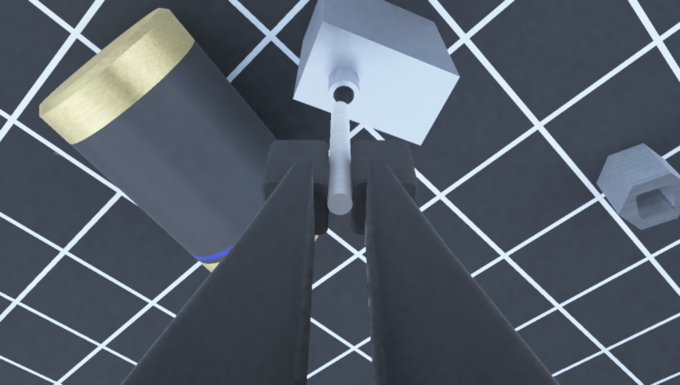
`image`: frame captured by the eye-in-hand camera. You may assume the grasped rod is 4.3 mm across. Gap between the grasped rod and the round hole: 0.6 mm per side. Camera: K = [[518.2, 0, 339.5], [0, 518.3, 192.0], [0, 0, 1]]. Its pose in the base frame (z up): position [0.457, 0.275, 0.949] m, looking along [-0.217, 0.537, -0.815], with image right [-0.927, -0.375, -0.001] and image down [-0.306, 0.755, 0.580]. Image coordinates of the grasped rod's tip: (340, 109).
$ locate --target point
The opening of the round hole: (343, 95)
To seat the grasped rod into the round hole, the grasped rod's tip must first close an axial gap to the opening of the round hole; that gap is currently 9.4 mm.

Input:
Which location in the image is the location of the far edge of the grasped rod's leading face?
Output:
(340, 117)
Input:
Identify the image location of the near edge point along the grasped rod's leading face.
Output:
(340, 101)
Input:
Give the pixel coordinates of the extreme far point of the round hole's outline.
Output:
(343, 105)
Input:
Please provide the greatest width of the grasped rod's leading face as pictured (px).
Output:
17 px
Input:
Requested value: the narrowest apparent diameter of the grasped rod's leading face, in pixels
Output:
16 px
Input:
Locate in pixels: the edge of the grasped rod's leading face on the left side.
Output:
(331, 109)
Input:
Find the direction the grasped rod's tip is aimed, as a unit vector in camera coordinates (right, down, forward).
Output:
[0.00, -0.49, 0.87]
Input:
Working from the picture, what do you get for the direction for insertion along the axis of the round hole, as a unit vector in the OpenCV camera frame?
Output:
[0.00, -0.58, 0.81]
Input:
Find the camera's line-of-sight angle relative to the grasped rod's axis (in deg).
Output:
21°
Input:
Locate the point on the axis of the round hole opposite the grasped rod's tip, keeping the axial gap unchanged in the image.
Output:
(344, 112)
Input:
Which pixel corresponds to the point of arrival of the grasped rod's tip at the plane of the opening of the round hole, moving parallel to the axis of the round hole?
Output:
(340, 93)
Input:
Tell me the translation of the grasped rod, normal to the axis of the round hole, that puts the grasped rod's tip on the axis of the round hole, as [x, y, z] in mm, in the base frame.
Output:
[-1.2, 0.3, 0.0]
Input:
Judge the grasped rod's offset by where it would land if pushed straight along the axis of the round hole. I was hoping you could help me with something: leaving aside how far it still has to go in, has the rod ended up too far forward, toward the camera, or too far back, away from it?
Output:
forward
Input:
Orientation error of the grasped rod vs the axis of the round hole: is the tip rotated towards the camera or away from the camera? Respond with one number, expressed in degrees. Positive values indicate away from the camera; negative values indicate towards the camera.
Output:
6
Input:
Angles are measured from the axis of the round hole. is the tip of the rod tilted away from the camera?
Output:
yes
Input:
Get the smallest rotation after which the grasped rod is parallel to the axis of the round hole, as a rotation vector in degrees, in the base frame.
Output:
[-5, -2, 0]
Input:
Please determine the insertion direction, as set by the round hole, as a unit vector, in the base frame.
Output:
[0.00, 0.00, -1.00]
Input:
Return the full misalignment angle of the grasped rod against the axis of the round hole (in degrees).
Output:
6°
